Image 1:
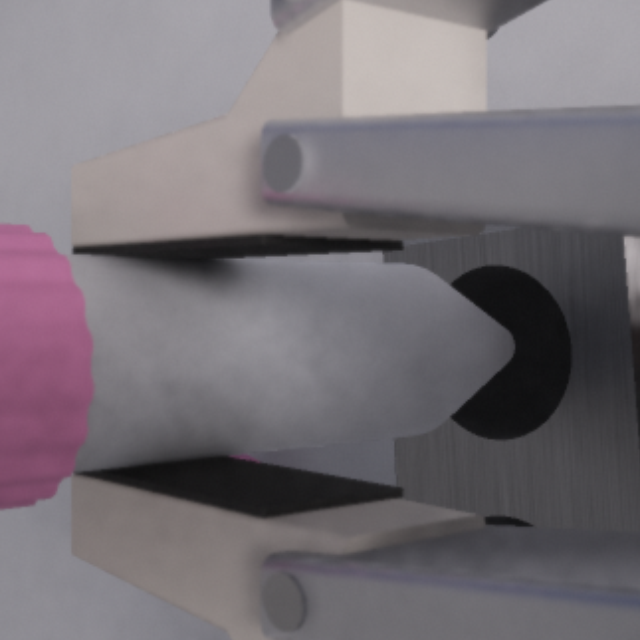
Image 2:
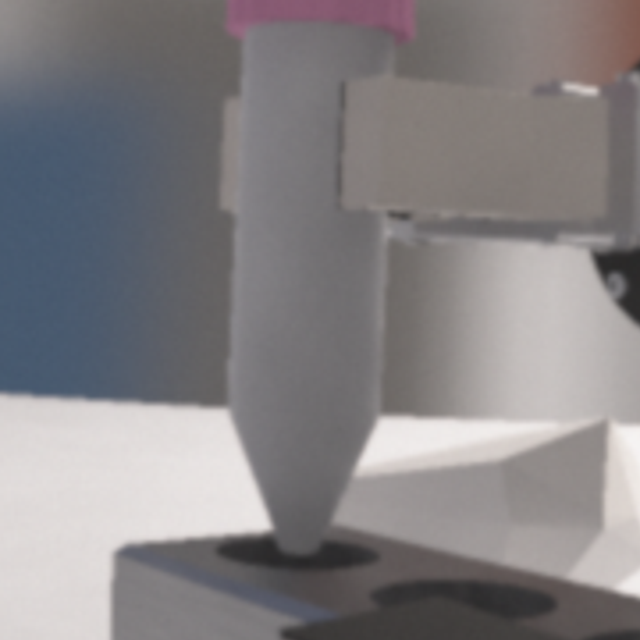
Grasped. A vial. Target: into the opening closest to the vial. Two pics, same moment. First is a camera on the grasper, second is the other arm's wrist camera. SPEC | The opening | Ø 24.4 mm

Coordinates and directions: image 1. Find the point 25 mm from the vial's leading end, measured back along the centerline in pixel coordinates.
(373, 350)
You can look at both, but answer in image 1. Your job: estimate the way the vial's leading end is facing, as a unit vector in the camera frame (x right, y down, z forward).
[0.82, 0.00, 0.58]
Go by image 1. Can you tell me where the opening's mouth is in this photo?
(493, 352)
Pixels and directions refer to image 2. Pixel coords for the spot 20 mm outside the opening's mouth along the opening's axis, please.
(302, 418)
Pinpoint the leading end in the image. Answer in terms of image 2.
(298, 550)
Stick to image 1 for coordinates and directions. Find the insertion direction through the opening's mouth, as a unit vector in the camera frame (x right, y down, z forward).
[0.82, 0.00, 0.58]
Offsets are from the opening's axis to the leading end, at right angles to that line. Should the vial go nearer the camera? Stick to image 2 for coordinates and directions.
Yes
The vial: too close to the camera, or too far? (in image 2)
Too far
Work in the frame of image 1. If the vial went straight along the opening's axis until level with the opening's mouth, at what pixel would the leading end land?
(498, 346)
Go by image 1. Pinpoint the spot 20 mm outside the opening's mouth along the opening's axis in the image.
(396, 356)
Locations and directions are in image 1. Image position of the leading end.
(497, 346)
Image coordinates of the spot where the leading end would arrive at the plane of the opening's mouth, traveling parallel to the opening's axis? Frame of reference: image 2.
(298, 551)
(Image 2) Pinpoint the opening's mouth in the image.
(297, 552)
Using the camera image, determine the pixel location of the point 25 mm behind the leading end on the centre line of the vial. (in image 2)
(305, 382)
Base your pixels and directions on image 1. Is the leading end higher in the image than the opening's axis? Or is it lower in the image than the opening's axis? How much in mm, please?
higher, 0.9 mm
